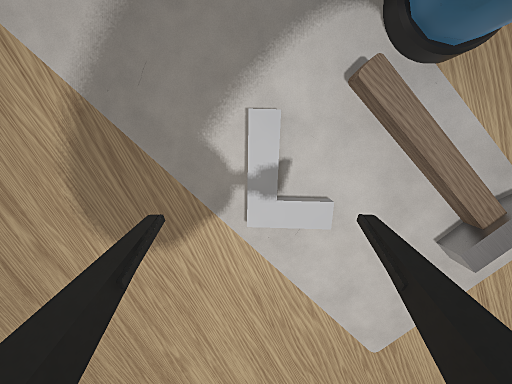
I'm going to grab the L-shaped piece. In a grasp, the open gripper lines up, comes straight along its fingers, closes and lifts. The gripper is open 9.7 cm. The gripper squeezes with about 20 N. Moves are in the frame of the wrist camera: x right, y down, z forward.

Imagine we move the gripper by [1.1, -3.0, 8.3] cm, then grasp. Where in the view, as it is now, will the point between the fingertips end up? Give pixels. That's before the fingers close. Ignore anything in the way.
[270, 173]

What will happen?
It's held firmly, and lifts cleanly.

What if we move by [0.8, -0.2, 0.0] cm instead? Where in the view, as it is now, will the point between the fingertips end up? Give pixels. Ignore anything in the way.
[276, 212]

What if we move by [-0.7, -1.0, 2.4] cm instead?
[247, 196]
